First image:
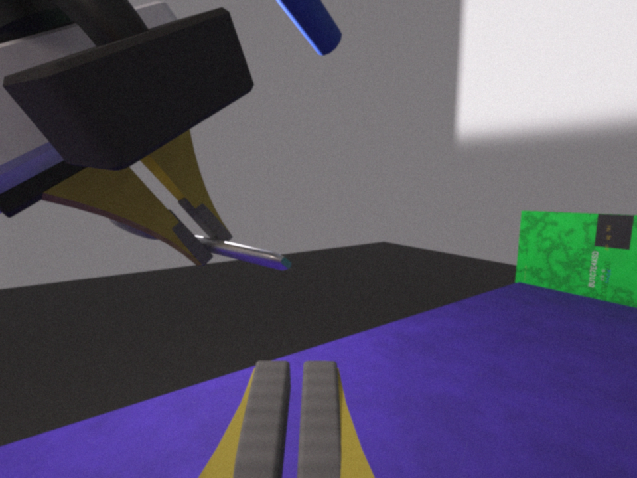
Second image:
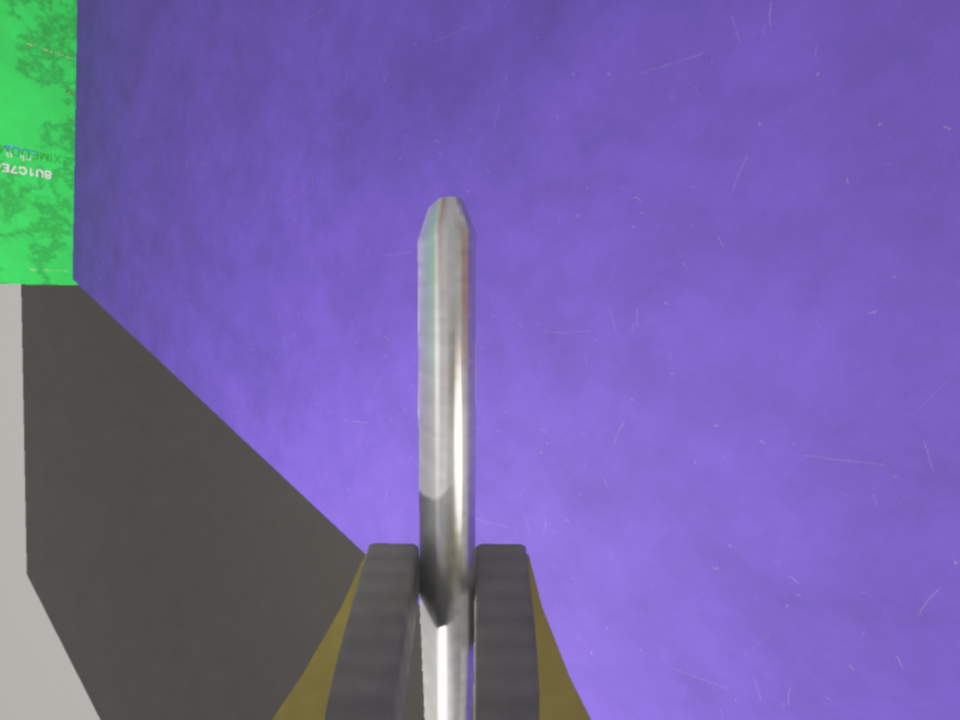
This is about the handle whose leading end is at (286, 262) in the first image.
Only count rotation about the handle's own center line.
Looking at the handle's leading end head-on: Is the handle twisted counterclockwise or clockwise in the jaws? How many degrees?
21.6° counterclockwise
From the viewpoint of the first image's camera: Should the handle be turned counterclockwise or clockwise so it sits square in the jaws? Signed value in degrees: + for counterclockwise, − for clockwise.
-21.6
